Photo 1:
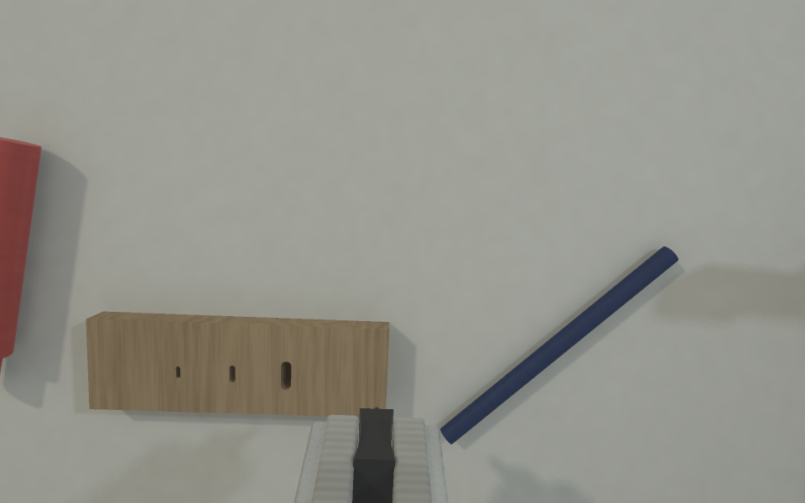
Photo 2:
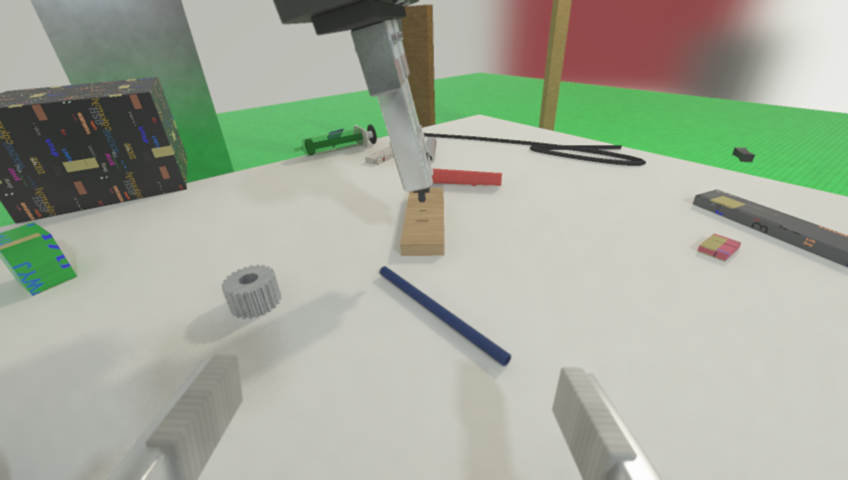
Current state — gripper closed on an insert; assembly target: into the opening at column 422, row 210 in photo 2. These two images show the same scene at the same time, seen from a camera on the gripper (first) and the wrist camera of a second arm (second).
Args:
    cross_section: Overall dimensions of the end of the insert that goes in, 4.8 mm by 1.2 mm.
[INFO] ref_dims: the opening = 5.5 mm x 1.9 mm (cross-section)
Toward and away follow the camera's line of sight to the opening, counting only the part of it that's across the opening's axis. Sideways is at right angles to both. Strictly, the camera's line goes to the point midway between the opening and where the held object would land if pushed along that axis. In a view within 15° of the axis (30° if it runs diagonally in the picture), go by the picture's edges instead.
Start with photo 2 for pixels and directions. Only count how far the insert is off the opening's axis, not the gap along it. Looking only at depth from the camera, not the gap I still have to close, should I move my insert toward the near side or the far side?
Toward the far side.
